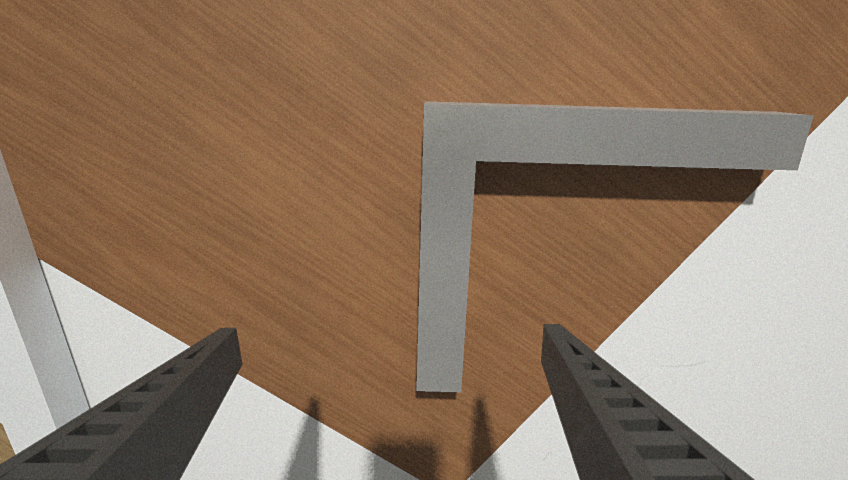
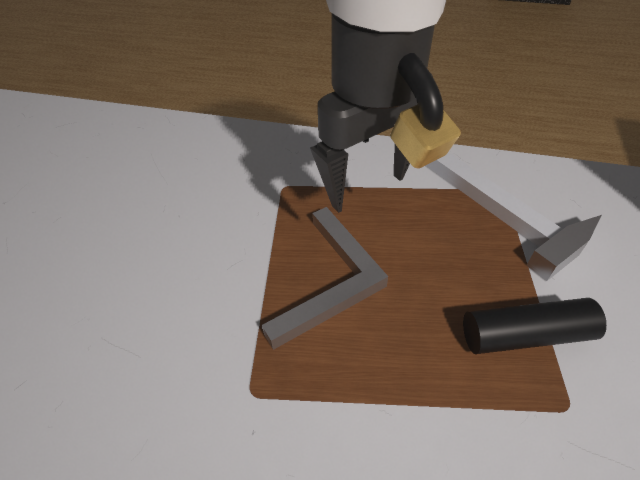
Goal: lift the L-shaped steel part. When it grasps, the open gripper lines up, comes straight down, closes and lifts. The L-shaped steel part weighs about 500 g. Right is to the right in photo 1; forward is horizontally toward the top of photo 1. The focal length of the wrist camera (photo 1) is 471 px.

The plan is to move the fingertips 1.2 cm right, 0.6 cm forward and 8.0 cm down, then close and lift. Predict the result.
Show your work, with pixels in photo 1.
Open fingertips: (350, 215) and (526, 212)
Their height above the table: 0.6 cm
Way in: clear.
The fingers overlap it by 1.1 cm from their tips.
Width at the pads: 1.7 cm
Once gripped, the pads press on it head-on.
Weight: about 500 g
Center of mass: (532, 198), 3.1 cm horizontally from the middle of where it's gripped
The pads can hold that.
Answer: It's held firmly, and lifts cleanly.

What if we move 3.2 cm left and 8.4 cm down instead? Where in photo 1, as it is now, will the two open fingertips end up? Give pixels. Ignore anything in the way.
(241, 227) and (409, 225)
